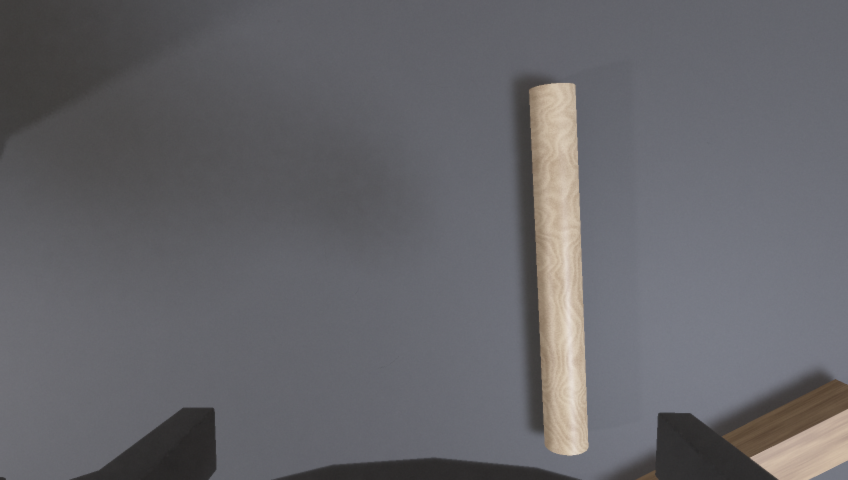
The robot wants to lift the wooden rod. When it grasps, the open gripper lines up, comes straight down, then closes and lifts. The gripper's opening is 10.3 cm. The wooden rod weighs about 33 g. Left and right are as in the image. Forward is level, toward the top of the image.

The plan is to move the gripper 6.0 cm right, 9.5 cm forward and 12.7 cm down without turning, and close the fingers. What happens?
It's held firmly, and lifts cleanly.

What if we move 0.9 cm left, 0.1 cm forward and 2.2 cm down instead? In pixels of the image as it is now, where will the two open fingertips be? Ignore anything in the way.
(216, 400) and (590, 404)

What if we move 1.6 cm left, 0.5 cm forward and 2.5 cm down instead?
(196, 381) and (562, 385)

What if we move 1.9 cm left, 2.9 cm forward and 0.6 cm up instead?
(116, 324) and (585, 328)

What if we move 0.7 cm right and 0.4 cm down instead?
(250, 431) and (677, 436)
